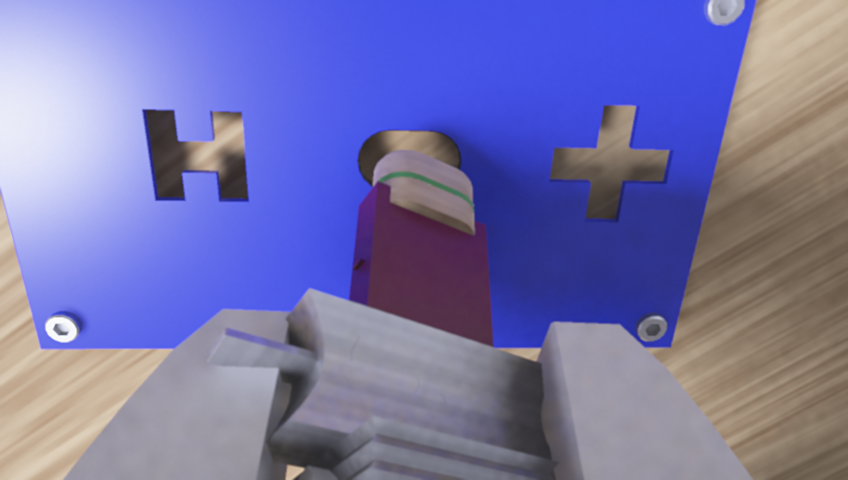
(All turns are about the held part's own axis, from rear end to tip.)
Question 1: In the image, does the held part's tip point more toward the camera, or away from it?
Away
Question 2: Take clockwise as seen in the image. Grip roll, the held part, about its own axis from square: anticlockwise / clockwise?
Clockwise
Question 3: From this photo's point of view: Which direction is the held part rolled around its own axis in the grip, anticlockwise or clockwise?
Clockwise
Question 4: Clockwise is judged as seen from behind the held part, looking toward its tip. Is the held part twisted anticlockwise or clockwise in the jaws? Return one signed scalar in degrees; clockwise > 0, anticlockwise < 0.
27
